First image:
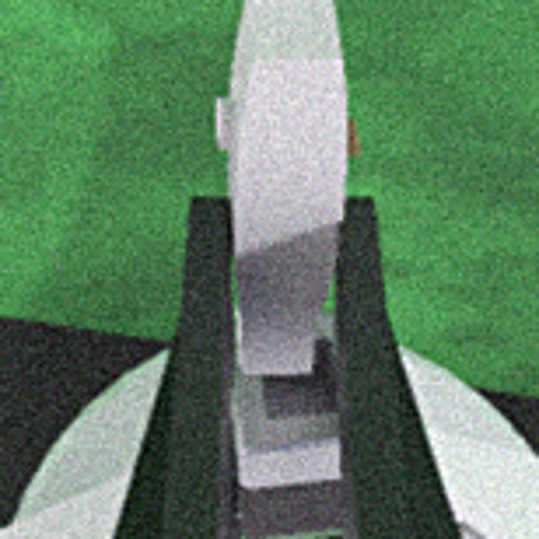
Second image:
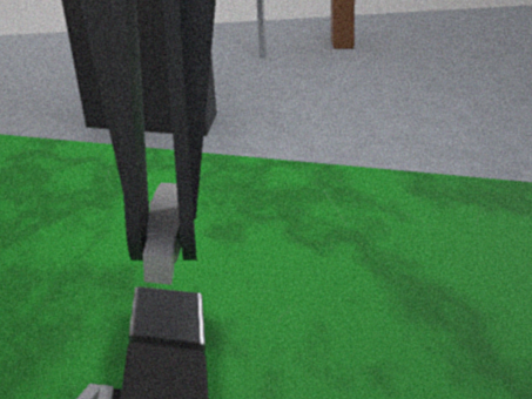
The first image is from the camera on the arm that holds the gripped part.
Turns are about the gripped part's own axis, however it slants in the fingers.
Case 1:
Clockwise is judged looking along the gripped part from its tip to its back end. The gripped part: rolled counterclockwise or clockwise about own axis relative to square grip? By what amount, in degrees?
Clockwise, 4.2 degrees
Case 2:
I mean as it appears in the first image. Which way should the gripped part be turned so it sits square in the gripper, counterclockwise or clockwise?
Clockwise
